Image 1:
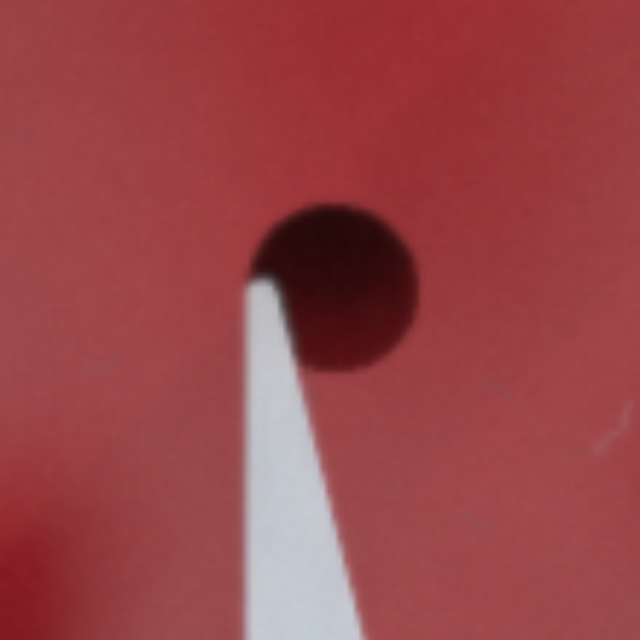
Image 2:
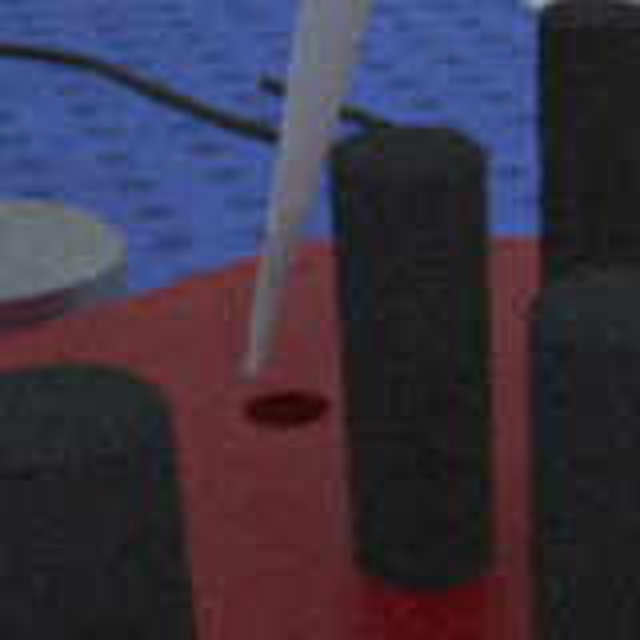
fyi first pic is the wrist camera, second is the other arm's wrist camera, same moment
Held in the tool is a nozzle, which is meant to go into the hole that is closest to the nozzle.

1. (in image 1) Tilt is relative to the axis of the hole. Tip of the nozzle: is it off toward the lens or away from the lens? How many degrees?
Toward the lens, 14.1°
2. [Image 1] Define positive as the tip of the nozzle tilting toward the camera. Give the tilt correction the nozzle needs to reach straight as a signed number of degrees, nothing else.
-14.1
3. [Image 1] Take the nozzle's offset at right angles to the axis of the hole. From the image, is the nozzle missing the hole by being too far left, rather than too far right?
Yes
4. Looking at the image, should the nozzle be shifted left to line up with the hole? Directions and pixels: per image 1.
No
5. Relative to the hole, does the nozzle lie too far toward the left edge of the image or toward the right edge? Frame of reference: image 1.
It lies too far toward the left edge.
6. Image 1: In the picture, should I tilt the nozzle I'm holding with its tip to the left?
No
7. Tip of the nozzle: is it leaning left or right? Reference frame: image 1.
Left.
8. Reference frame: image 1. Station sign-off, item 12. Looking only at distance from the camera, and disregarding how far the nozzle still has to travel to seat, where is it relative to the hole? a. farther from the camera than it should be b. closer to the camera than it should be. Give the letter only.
b
